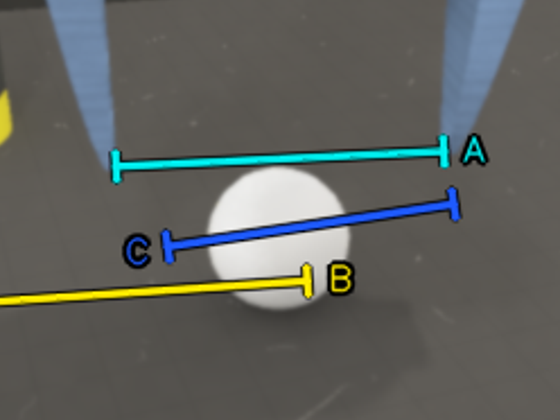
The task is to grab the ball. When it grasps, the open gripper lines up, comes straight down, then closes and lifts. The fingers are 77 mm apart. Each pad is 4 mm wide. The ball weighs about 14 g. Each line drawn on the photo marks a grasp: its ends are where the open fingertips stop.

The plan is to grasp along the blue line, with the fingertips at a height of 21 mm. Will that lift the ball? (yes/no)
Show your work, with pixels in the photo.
Open fingertips: (167, 246) and (453, 204)
Way in: clear.
The fingers overlap it by 14 mm from their tips.
Width at the pads: 34 mm
Once gripped, the pads press on it about 15° from head-on.
Weight: about 14 g
Center of mass: (278, 238), 2 mm horizontally from the middle of where it's gripped
The pads can hold that.
Answer: yes
